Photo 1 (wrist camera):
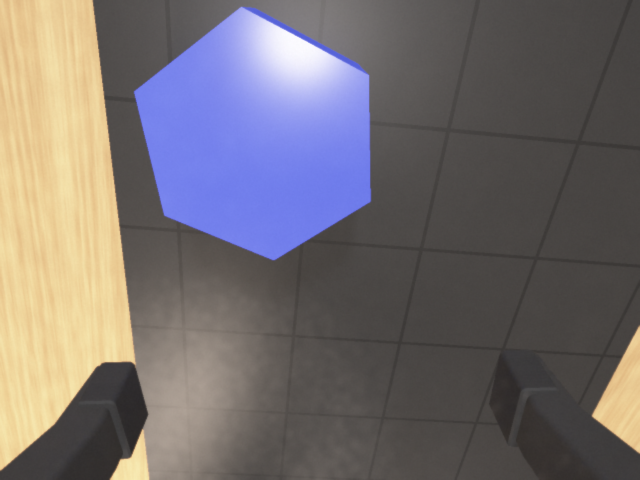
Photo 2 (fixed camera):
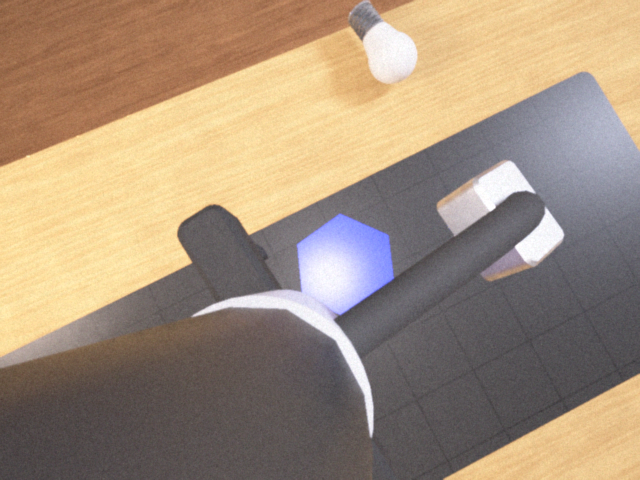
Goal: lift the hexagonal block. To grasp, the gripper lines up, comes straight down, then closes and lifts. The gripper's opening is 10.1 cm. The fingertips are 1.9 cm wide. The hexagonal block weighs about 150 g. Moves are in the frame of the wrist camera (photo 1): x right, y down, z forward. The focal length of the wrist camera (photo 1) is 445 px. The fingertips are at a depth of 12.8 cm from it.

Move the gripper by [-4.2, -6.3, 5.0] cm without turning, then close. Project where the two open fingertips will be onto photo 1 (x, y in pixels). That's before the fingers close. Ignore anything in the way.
[86, 188] and [340, 182]

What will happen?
A finger hits the hexagonal block on the way in.

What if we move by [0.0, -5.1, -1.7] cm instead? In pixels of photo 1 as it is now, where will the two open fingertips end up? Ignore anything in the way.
[115, 204] and [519, 194]

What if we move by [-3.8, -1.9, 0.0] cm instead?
[10, 324] and [363, 314]

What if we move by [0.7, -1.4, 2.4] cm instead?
[189, 324] and [486, 315]

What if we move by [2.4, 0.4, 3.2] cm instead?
[244, 370] and [525, 362]

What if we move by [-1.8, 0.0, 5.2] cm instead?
[148, 345] and [398, 338]
